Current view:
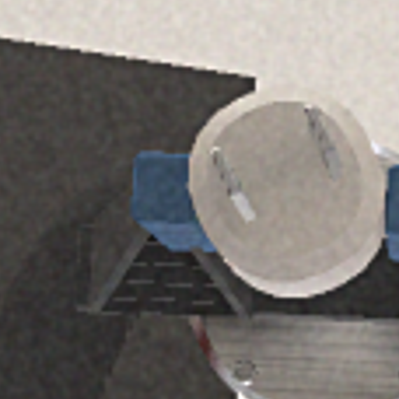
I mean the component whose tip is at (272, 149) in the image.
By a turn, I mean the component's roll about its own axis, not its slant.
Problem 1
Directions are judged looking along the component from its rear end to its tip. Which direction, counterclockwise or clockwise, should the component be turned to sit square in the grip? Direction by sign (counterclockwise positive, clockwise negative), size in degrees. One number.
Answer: 28

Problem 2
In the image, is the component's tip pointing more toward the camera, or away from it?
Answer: toward
